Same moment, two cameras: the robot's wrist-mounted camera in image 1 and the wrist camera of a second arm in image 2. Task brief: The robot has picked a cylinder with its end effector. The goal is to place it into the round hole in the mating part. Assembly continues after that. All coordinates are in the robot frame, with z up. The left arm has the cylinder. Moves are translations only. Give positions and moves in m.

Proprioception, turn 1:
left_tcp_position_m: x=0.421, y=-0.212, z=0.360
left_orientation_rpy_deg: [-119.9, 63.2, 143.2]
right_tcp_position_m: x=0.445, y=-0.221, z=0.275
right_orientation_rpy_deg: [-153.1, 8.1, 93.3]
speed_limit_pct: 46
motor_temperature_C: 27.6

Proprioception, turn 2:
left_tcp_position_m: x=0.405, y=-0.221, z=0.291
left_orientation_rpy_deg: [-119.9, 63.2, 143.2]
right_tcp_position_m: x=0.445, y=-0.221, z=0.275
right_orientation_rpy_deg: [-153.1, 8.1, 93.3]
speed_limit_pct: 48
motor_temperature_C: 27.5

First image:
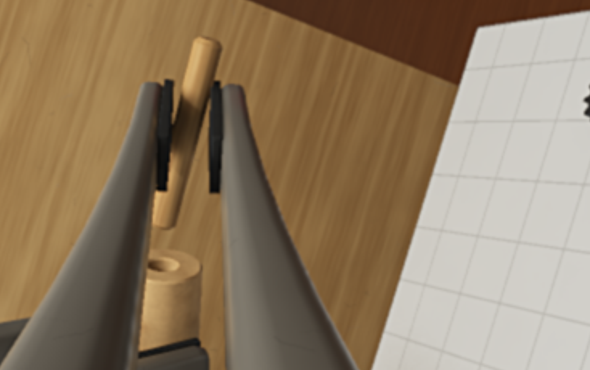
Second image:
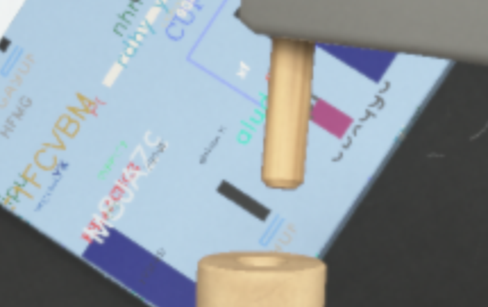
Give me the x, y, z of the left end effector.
x=0.405, y=-0.221, z=0.291

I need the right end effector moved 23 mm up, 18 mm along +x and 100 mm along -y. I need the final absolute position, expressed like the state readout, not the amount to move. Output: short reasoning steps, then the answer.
Now at x=0.445, y=-0.221, z=0.275
Move by x=0.018, y=-0.100, z=0.023
x: 0.445 + 0.018 = 0.463
y: -0.221 - 0.100 = -0.321
z: 0.275 + 0.023 = 0.298
Answer: x=0.463, y=-0.321, z=0.298
